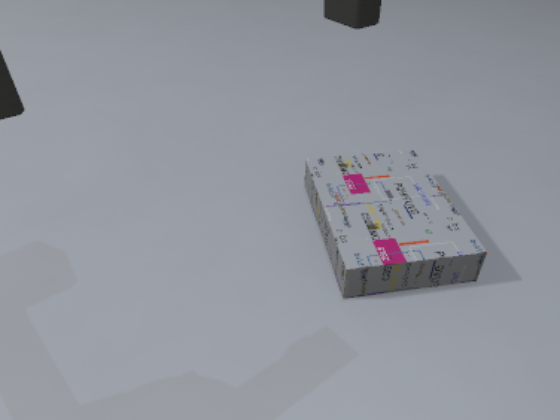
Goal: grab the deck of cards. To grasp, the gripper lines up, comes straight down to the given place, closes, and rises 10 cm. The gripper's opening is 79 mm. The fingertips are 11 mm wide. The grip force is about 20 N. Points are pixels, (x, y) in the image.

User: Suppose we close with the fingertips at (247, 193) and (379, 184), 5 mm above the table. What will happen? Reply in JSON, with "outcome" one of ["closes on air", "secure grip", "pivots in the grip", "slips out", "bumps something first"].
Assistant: {"outcome": "bumps something first"}
